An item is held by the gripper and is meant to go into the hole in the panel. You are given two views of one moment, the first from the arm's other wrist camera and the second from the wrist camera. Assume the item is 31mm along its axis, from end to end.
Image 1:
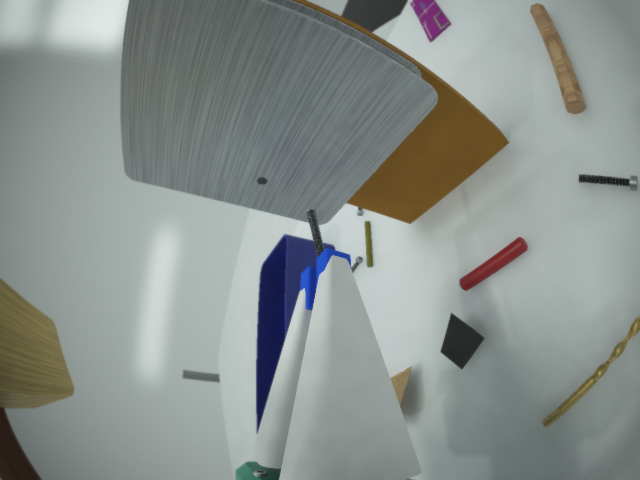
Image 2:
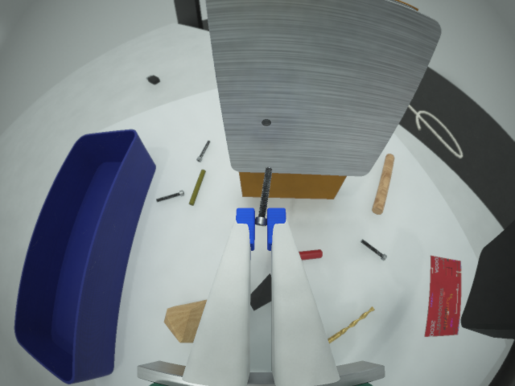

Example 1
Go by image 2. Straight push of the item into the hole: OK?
Not yet. Swing the item's back end 7 degrees to the right and 15 degrees toward the viewer, pivoting on its leading end. Move the item 1.9 mm to the left and 22.4 mm toward the viewer. Then guide it straight in.
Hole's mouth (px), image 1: [262, 181]
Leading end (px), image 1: [311, 210]
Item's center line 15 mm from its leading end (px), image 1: [318, 243]
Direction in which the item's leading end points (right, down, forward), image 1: [-0.22, -0.93, 0.31]
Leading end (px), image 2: [269, 168]
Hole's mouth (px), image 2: [266, 122]
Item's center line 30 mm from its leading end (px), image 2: [260, 224]
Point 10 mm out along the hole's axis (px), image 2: [266, 136]
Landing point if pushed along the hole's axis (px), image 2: [269, 152]
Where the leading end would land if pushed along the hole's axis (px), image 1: [310, 191]
